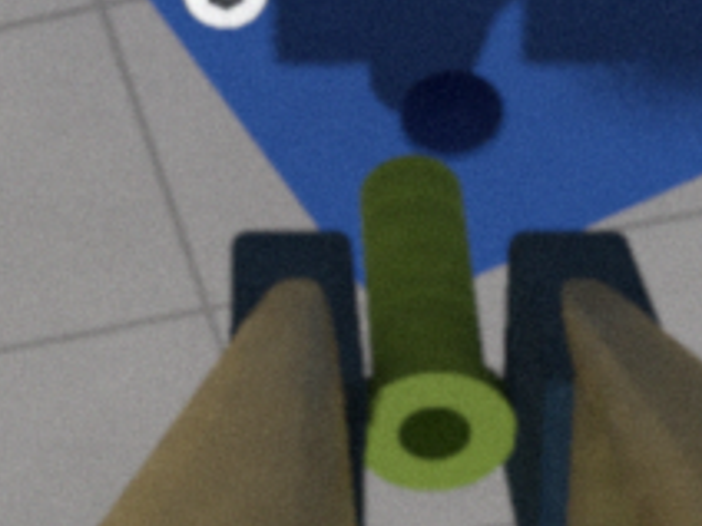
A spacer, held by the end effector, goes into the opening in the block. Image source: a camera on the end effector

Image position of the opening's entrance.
(452, 116)
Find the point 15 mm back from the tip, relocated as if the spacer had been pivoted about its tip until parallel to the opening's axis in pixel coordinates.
(426, 345)
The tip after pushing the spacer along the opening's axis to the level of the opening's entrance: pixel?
(402, 120)
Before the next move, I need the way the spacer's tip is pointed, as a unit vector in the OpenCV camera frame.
[0.00, -0.52, 0.85]
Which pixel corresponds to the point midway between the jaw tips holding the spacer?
(426, 345)
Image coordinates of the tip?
(410, 195)
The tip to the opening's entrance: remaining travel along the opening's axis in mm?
8.7 mm
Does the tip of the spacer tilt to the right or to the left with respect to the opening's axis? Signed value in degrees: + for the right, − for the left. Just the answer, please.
0
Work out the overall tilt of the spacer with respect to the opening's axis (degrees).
0
